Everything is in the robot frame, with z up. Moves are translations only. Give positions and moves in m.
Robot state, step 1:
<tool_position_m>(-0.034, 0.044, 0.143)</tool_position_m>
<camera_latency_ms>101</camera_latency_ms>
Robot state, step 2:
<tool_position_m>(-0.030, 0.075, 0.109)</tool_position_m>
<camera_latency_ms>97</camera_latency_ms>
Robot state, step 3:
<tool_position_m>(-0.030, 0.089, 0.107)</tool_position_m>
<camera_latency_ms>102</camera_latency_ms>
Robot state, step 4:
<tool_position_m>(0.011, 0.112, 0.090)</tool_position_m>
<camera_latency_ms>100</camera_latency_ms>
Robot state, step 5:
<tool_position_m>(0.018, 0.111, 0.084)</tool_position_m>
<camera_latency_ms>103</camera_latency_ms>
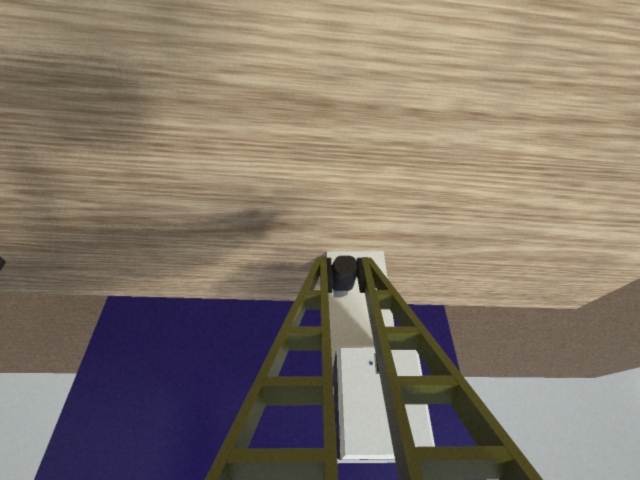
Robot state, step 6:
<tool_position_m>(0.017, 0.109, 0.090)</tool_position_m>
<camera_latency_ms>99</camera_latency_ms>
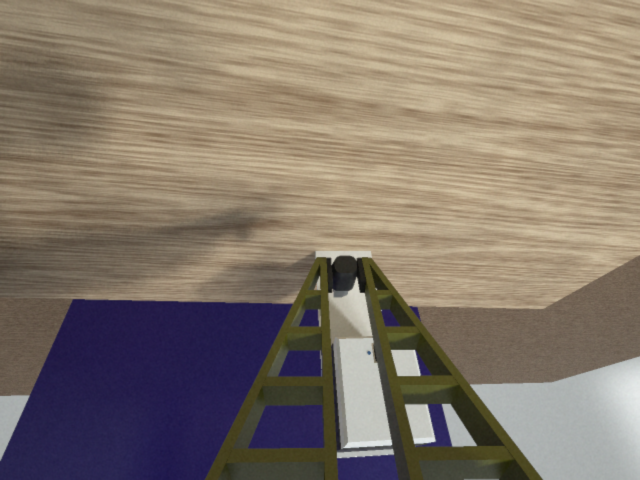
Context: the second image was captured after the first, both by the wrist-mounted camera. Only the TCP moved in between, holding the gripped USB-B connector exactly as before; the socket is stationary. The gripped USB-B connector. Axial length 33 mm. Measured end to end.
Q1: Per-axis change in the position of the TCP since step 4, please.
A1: (0.006, -0.003, 0.000)
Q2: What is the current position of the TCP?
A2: (0.017, 0.109, 0.090)
